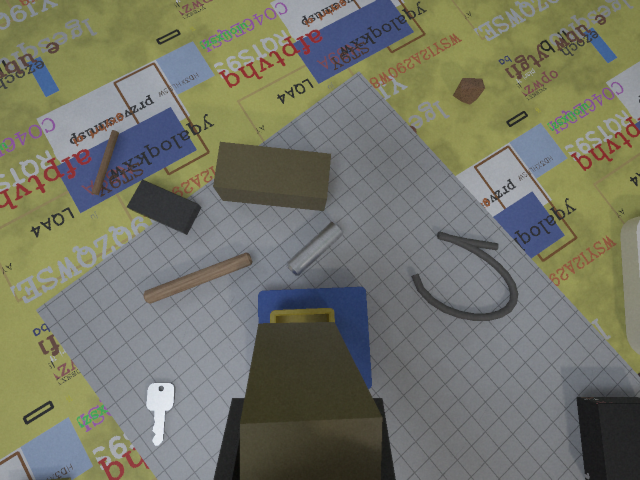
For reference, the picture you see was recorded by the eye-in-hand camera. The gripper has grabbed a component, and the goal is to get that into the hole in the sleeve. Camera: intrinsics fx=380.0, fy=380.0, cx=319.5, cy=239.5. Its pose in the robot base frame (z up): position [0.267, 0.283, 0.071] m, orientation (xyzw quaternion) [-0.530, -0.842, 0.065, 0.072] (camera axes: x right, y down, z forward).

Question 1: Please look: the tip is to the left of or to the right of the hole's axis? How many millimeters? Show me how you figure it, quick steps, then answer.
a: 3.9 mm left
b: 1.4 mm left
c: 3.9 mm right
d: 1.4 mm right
Tip at (296, 359), hole at (303, 342)
Gap along the axis ≈ 73.8 mm
Pushed straight in, it lands at (297, 345)
Its miss has a component of 6.0 px to the left
Scale that way ≈ 1.55 px/mm
Offset = 6.0 / 1.55 = 3.9 mm
Answer: a
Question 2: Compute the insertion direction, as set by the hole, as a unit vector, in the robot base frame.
[0.00, 0.00, -1.00]
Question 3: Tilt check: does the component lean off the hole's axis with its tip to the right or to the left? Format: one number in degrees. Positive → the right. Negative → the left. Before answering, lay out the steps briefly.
Tip at (296, 359)
50 mm back along its center line: (303, 419)
If it were straight, that would be at (295, 378)
The difference has a component of 8.5 px to the right
At about 3.08 px/mm, that's 8.5 / 3.08 = 2.8 mm
Its tail end leans asin(2.8 / 50) = 3° that way, so its tip points to the left
Answer: -3
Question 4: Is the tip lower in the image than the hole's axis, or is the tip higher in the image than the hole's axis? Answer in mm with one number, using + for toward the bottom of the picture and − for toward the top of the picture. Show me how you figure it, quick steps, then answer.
Tip at (296, 359), hole at (303, 342)
Gap along the axis ≈ 73.8 mm
Pushed straight in, it lands at (297, 345)
Its miss has a component of 3.5 px toward the bottom of the picture
Scale that way ≈ 1.6 px/mm
Offset = 3.5 / 1.6 = 2.2 mm
Answer: 2.2
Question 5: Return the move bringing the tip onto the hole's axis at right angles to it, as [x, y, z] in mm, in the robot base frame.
[-3.6, 2.5, 0.0]
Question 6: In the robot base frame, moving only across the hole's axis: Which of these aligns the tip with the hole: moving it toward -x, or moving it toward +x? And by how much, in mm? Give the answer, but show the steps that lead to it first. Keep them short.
Move to the right ≈ 3.8 mm, along [-0.43, 0.90, 0.00]
Move toward the bottom of the picture ≈ -2.2 mm, along [0.90, 0.43, 0.00]
x: 3.8 × -0.43 + -2.2 × 0.9 = -3.6 mm
Answer: -x, 3.6 mm
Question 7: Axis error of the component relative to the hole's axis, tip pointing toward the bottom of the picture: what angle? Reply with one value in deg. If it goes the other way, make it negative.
-15
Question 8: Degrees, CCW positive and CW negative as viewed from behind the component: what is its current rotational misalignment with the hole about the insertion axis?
-2°
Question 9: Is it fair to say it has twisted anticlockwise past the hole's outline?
No
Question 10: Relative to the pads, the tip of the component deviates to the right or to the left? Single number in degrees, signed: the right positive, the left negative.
-6
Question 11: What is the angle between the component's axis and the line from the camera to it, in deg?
22°
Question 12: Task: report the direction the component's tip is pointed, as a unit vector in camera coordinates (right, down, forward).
[-0.11, -0.07, 0.99]
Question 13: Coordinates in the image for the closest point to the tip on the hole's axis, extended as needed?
(305, 354)
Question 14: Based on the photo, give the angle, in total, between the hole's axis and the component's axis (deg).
15°
